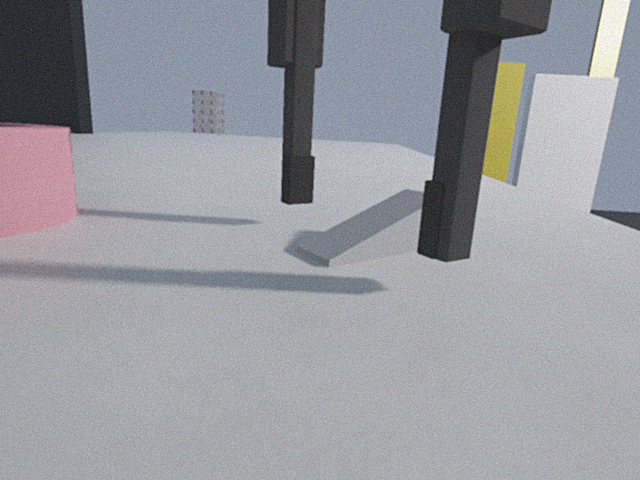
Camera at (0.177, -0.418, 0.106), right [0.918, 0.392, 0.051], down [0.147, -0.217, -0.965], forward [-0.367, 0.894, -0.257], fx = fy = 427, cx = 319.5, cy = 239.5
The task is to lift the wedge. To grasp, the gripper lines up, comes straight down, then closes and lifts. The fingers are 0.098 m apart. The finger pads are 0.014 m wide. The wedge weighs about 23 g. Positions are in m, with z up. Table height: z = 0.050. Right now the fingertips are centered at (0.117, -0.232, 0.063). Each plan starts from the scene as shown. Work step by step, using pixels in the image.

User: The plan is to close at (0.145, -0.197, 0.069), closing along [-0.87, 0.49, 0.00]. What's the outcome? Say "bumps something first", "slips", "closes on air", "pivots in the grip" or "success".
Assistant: Open fingertips: (362, 192) and (520, 226)
Their height above the table: 0.019 m
Way in: clear.
The fingers overlap it by 0.007 m from their tips.
Width at the pads: 0.024 m
Once gripped, the pads press on it head-on.
Weight: about 23 g
Center of mass: (386, 229), 0.024 m horizontally from the middle of where it's gripped
The pads can hold that.
Answer: success

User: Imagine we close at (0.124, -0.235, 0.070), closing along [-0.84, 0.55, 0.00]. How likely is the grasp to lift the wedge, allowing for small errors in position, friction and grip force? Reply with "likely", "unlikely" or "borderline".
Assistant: Open fingertips: (309, 194) and (454, 237)
Their height above the table: 0.020 m
Way in: clear.
Between the pads: nothing. They close 0.005 m short of it.
Answer: unlikely

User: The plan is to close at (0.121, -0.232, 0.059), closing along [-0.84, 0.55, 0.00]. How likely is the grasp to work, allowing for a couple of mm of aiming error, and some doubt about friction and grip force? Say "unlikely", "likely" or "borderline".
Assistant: Open fingertips: (304, 212) and (442, 262)
Their height above the table: 0.009 m
Way in: clear.
The fingers overlap it by 0.005 m from their tips.
Width at the pads: 0.024 m
Once gripped, the pads press on it head-on.
Weight: about 23 g
Center of mass: (386, 229), 0.017 m horizontally from the middle of where it's gripped
The pads can hold that.
Answer: likely

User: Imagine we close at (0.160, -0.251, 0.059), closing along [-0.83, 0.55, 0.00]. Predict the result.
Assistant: Open fingertips: (363, 228) and (568, 299)
Their height above the table: 0.009 m
Way in: a finger hits the wedge at (367, 208).
Answer: A finger hits the wedge on the way in.

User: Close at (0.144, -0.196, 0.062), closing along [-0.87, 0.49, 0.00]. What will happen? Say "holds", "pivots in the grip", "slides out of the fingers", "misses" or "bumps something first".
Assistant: Open fingertips: (361, 204) and (515, 243)
Their height above the table: 0.012 m
Way in: clear.
The fingers overlap it by 0.015 m from their tips.
Width at the pads: 0.024 m
Once gripped, the pads press on it head-on.
Weight: about 23 g
Center of mass: (386, 229), 0.024 m horizontally from the middle of where it's gripped
The pads can hold that.
Answer: holds
